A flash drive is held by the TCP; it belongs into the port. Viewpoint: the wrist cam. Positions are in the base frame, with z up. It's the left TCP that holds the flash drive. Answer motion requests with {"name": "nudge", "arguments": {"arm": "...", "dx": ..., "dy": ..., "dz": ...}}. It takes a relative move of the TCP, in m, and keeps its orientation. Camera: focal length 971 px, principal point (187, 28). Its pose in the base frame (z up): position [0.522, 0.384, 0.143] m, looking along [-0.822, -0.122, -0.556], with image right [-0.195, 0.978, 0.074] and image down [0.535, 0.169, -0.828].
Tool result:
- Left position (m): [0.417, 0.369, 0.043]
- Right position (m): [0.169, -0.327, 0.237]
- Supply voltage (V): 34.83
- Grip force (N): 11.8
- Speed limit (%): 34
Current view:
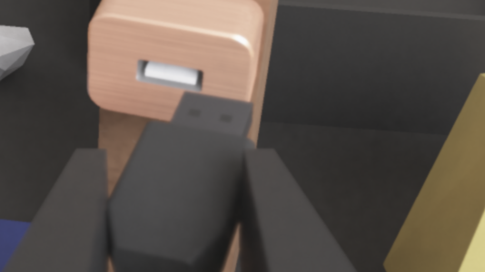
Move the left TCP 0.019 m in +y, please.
{"name": "nudge", "arguments": {"arm": "left", "dx": 0.000, "dy": 0.019, "dz": 0.000}}
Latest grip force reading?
11.8 N
